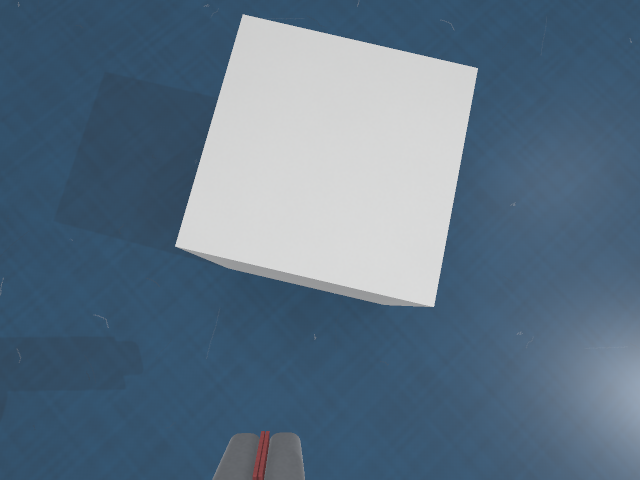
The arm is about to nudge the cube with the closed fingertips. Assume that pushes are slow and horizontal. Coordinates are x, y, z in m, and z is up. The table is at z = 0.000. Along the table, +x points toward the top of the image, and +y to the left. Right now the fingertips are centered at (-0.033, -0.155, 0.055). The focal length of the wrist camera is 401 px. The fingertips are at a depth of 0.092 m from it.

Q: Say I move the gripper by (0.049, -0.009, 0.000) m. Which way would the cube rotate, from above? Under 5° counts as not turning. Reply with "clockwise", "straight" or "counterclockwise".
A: straight

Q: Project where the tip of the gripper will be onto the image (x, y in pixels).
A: (307, 242)
